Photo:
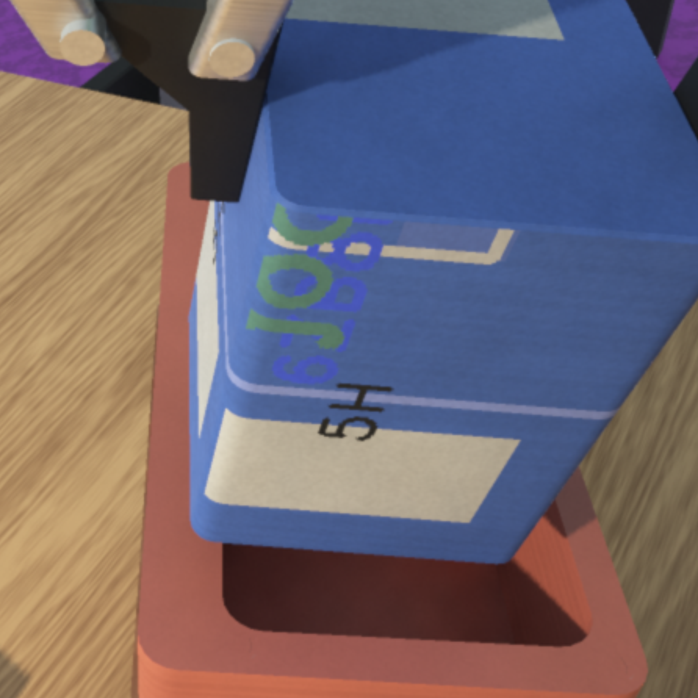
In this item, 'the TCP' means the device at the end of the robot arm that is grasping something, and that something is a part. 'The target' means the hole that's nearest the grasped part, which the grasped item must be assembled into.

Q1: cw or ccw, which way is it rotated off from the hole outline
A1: ccw

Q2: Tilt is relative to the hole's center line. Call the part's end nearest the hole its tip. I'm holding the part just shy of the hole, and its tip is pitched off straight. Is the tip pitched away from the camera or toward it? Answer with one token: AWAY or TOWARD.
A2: AWAY

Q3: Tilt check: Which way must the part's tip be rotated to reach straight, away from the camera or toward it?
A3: The tip must be rotated 6° toward the camera.

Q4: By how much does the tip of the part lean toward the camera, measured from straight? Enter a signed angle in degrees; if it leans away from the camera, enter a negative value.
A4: -6°

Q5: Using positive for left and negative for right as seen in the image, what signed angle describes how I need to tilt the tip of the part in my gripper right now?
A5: -8°

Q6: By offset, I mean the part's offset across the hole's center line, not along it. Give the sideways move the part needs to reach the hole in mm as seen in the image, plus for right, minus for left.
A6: +10 mm

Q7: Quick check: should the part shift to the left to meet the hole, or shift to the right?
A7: It should shift to the right.

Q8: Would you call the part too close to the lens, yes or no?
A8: No

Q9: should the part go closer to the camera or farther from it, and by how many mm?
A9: closer to the camera, 3 mm

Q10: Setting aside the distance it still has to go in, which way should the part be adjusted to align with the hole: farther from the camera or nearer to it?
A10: Nearer
